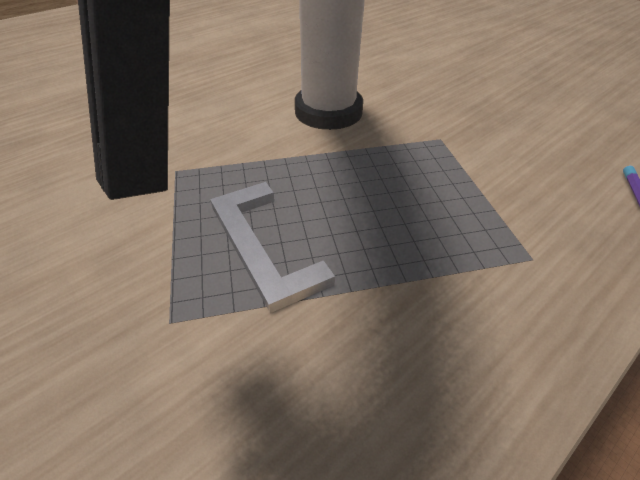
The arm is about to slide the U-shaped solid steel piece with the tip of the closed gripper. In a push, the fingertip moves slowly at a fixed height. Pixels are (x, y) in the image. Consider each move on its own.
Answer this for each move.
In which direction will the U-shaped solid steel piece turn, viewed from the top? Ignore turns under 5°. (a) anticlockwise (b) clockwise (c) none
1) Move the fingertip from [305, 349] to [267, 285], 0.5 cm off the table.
c
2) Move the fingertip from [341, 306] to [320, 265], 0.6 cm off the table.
a
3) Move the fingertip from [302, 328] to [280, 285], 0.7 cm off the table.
c
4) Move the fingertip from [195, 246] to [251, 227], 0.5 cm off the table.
b
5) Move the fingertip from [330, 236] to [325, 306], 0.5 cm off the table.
b
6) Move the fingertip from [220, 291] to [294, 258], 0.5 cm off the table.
a
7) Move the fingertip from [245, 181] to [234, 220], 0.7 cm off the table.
a
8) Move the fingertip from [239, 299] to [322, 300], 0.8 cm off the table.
a
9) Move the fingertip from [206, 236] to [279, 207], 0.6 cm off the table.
b
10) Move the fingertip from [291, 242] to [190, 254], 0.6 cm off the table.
b
